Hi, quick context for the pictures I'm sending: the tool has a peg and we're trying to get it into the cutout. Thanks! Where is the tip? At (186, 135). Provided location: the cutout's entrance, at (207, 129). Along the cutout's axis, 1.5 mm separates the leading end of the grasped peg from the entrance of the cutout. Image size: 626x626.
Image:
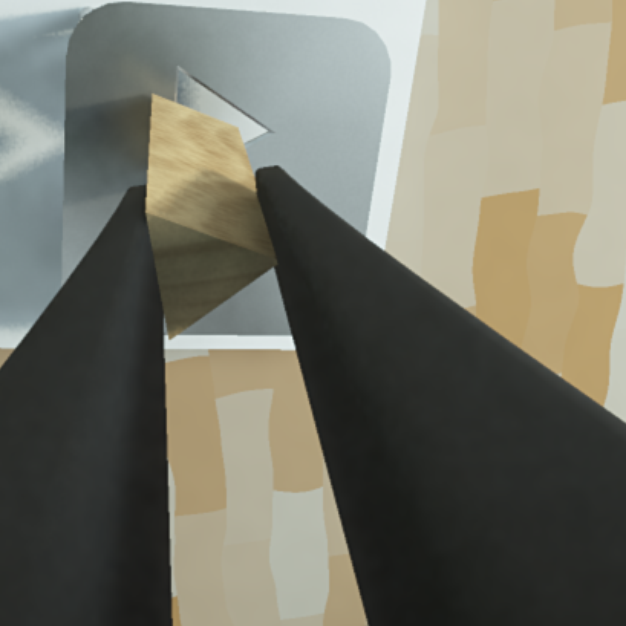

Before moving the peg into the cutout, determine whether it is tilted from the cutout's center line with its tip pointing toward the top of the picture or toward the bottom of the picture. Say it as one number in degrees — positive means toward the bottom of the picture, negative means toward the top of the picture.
-4

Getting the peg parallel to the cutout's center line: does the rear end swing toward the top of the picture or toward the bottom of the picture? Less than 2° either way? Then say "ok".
up

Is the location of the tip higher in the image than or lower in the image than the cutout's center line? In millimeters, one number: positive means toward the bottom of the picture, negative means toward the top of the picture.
1

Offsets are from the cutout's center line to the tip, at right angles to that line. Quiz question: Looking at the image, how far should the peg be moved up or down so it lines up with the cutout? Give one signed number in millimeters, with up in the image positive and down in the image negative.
+1 mm

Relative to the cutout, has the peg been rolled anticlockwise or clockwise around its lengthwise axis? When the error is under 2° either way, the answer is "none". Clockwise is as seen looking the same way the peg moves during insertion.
anticlockwise
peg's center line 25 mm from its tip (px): (189, 167)
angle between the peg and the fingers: 0°
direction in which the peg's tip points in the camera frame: [-0.04, -0.43, 0.90]
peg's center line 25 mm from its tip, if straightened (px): (202, 158)
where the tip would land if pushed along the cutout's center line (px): (185, 133)
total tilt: 7°
